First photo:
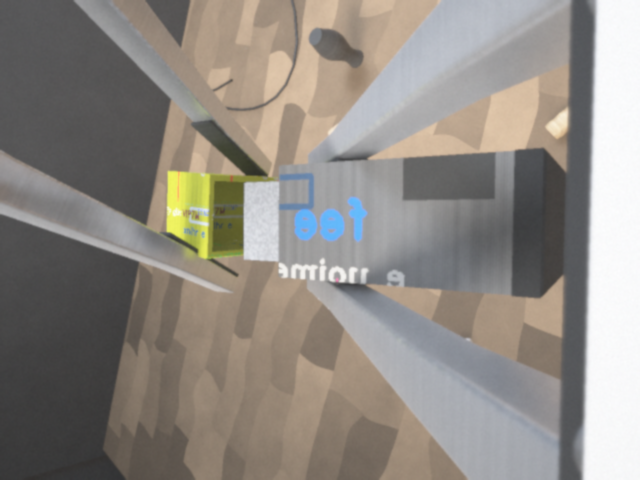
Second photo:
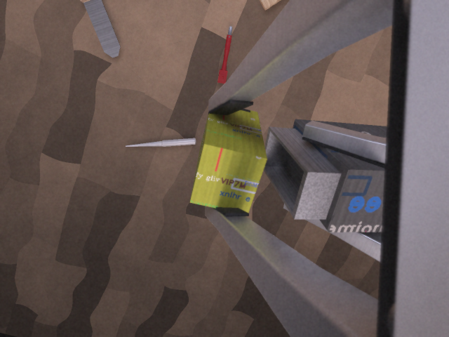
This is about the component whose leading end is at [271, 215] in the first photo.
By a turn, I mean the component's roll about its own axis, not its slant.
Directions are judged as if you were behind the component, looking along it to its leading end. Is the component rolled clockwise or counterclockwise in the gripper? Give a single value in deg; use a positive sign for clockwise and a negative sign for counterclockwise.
27
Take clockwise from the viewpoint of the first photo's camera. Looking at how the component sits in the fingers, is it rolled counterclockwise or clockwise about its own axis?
counterclockwise
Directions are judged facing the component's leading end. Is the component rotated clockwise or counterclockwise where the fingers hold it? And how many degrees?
counterclockwise, 27 degrees
